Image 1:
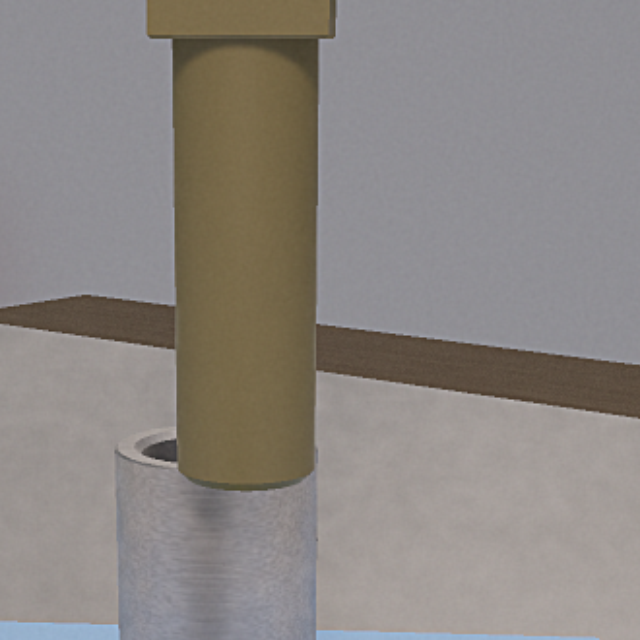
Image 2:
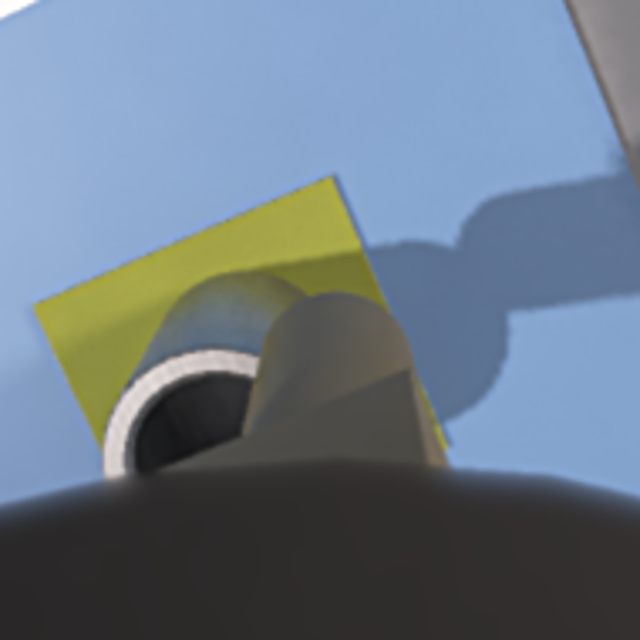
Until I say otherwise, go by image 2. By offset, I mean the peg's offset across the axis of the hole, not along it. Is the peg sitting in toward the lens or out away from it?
in
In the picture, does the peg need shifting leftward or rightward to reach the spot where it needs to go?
It needs shifting leftward.
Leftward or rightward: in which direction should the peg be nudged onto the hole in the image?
Leftward
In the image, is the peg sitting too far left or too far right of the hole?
Right
